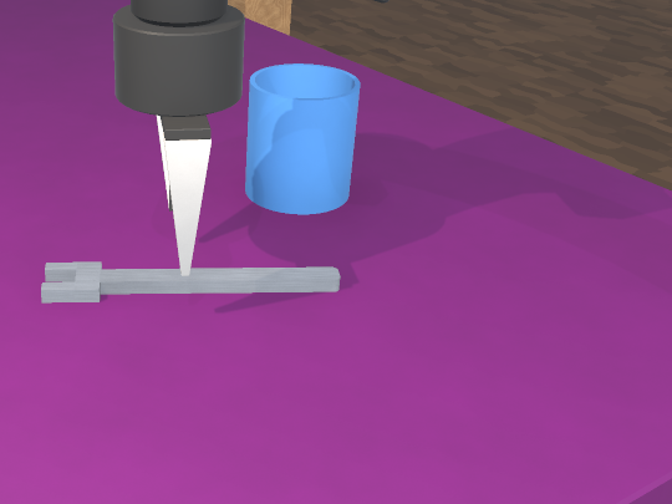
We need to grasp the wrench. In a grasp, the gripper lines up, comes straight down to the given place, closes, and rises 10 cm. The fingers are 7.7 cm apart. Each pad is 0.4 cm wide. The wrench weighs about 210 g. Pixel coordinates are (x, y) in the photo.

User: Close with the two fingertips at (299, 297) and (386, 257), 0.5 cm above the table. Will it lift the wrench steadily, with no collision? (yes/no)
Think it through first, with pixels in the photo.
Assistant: Way in: clear.
The fingers overlap it by 0.4 cm from their tips.
They only catch its edge, so the first finger pushes it aside.
Answer: no
